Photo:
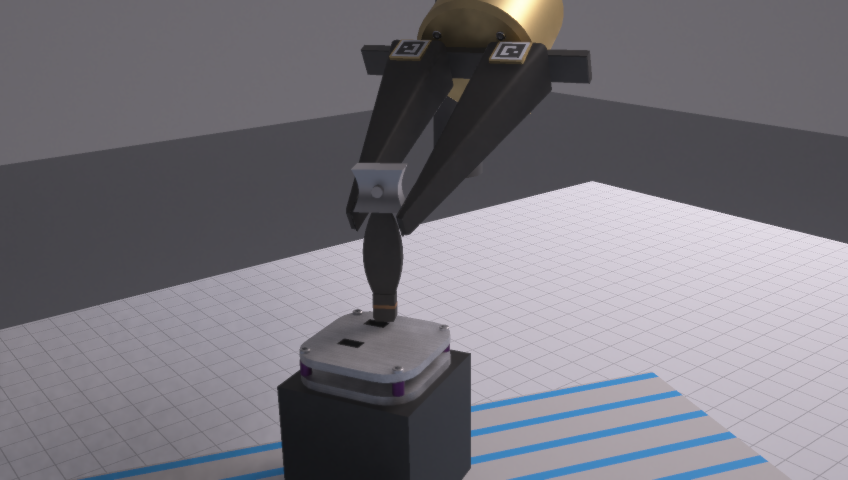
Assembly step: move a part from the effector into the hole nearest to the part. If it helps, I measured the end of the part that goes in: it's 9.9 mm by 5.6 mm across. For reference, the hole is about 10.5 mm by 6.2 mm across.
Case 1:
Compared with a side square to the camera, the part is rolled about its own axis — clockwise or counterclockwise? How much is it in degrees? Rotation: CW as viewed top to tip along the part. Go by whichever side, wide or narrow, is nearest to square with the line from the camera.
12° clockwise
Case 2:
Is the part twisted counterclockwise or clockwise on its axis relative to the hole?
Counterclockwise
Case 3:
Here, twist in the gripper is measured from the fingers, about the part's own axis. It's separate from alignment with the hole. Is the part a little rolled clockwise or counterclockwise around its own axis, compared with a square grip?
Counterclockwise
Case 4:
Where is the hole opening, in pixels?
(376, 323)
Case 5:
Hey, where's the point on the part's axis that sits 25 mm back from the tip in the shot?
(383, 266)
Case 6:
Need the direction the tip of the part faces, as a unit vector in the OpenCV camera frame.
[0.02, 0.95, 0.32]
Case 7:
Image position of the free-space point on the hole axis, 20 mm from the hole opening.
(374, 281)
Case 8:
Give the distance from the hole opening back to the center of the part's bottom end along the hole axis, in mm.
1.6
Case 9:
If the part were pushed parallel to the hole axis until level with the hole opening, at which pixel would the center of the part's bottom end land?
(385, 323)
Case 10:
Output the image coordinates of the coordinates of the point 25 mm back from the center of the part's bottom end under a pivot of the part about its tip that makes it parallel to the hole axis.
(383, 266)
